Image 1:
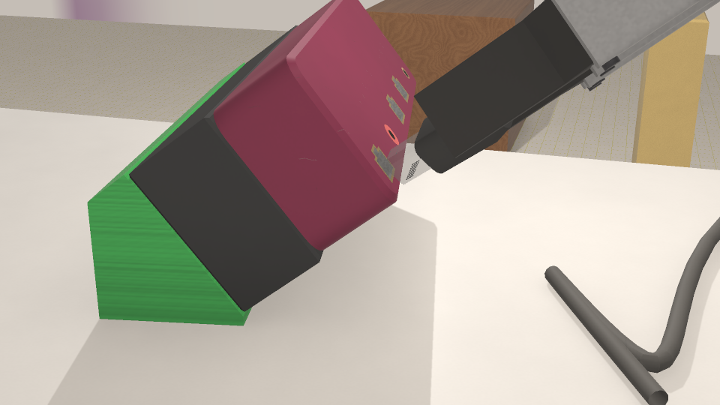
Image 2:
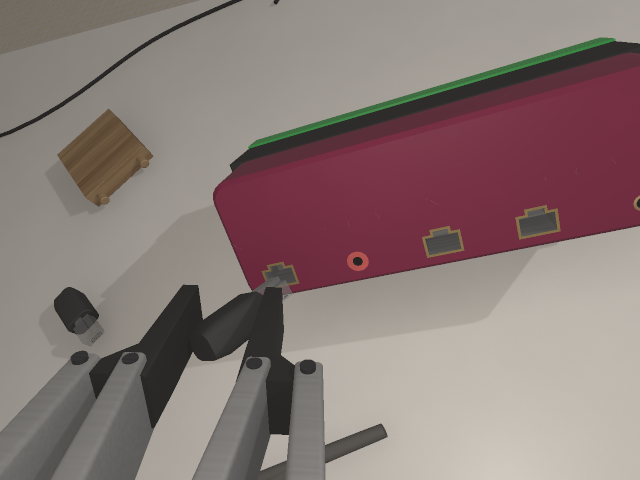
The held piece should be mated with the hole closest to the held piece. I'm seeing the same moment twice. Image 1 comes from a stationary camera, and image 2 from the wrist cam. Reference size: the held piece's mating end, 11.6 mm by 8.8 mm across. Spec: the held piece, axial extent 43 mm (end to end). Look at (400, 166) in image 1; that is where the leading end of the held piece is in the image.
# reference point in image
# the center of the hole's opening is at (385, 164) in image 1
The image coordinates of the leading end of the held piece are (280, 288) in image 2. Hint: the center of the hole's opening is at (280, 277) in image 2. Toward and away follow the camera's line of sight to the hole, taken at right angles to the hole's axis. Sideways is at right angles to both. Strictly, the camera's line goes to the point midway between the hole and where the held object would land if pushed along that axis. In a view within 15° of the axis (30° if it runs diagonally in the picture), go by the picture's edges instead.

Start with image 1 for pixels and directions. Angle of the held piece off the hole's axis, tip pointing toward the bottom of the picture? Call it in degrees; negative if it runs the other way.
-2
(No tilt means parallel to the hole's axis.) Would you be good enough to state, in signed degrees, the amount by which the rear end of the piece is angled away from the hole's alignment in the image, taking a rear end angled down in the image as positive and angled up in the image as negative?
+2°
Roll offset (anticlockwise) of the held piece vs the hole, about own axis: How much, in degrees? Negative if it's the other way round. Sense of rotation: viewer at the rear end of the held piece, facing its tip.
11
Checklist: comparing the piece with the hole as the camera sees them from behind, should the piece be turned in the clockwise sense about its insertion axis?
Yes
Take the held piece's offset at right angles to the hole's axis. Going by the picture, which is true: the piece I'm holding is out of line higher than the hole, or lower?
lower
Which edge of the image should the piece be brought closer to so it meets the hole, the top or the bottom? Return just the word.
top
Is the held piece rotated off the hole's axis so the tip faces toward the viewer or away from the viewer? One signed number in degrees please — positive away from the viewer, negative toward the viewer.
27
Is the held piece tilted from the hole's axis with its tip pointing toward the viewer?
no
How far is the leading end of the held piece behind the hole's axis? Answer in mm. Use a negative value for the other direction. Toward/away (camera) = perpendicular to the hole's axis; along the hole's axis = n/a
0.5
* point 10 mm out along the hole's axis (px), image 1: (410, 146)
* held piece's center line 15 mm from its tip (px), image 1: (433, 146)
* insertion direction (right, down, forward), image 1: [-0.80, 0.54, 0.28]
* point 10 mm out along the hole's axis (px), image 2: (274, 289)
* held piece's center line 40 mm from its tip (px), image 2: (208, 342)
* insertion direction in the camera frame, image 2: [0.16, -0.41, 0.90]
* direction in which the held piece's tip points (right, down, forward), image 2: [0.59, -0.41, 0.70]
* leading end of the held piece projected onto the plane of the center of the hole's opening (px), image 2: (282, 283)
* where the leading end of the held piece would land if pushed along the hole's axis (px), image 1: (391, 172)
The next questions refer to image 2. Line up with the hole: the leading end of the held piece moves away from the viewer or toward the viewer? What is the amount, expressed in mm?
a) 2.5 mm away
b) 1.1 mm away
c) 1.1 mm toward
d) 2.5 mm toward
d
